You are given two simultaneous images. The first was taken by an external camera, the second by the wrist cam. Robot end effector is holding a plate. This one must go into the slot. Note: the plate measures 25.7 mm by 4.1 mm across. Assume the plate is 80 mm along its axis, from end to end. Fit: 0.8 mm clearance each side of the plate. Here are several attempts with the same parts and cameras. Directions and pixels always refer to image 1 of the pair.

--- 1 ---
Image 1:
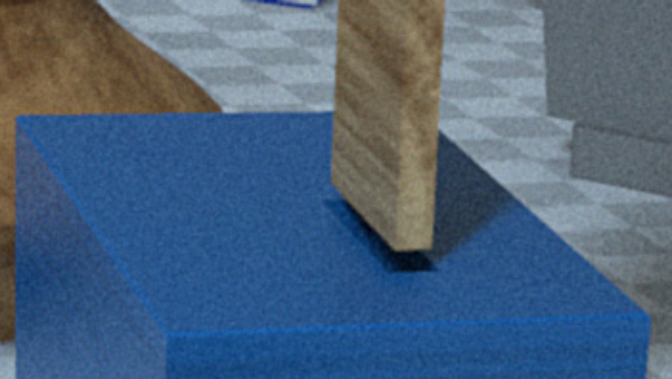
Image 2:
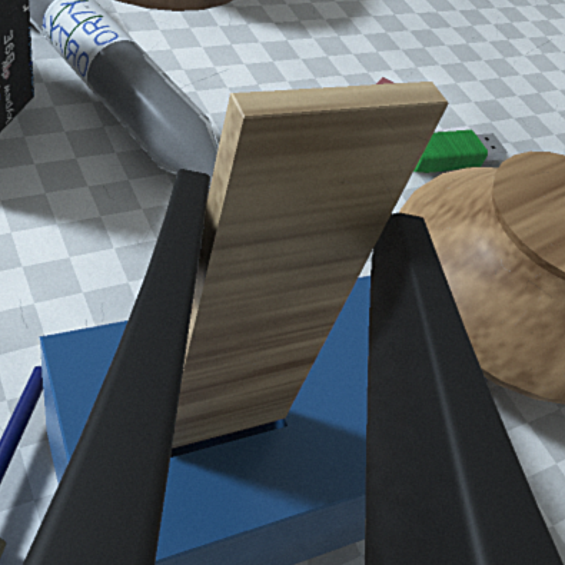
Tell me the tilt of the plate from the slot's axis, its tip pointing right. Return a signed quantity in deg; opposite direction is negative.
0
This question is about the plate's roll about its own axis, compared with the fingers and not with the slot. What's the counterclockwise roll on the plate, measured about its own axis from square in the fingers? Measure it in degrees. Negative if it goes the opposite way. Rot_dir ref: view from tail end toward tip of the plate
+25

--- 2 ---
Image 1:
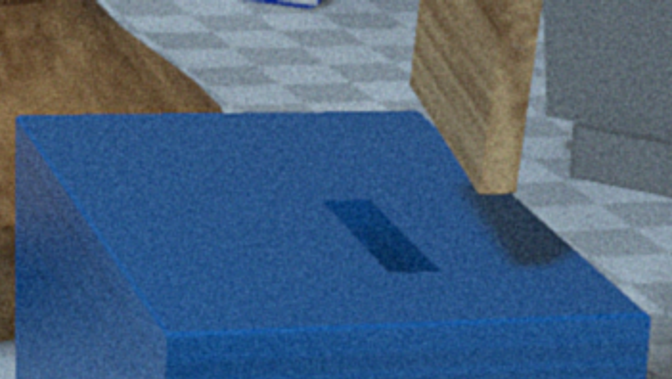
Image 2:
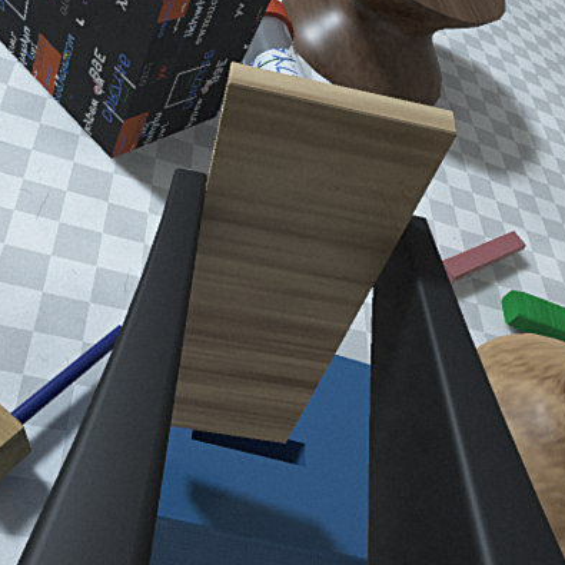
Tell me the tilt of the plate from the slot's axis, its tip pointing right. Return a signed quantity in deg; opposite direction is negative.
-3
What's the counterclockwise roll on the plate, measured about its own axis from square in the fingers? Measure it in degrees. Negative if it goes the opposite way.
0

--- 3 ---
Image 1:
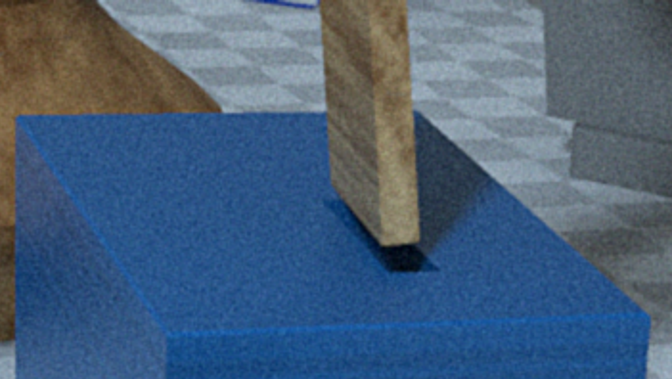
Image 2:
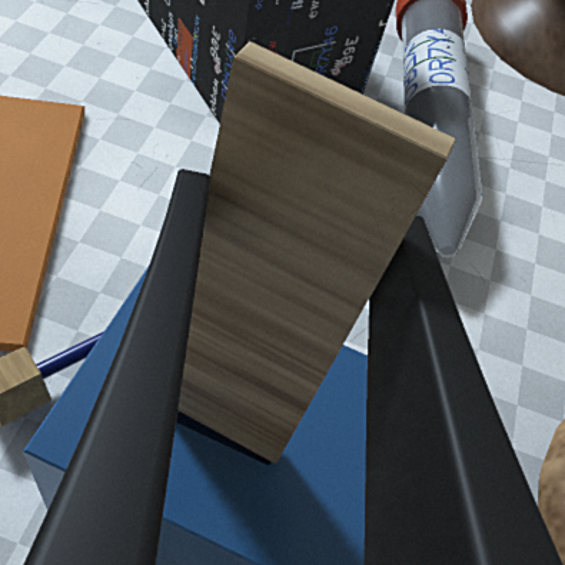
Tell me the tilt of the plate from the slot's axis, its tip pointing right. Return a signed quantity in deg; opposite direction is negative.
+6
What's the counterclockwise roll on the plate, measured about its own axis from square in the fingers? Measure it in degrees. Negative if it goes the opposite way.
-22

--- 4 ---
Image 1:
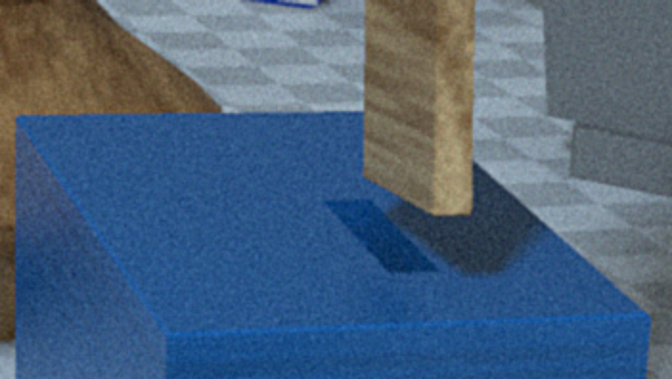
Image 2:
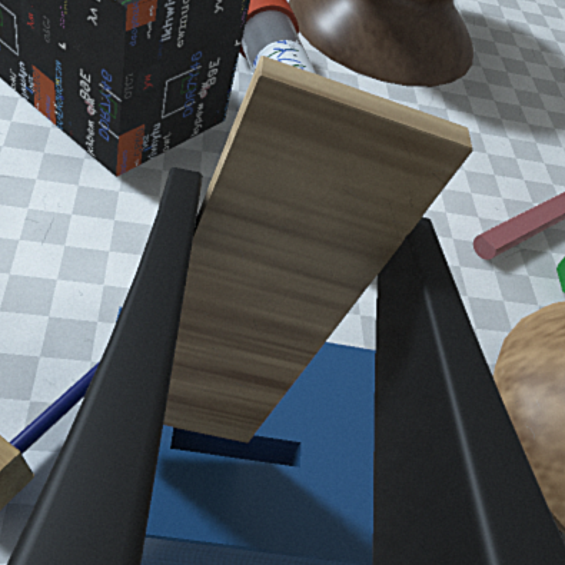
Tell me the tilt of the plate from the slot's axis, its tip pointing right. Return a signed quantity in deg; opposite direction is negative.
+2
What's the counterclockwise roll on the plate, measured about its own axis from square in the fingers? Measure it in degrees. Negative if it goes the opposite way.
0
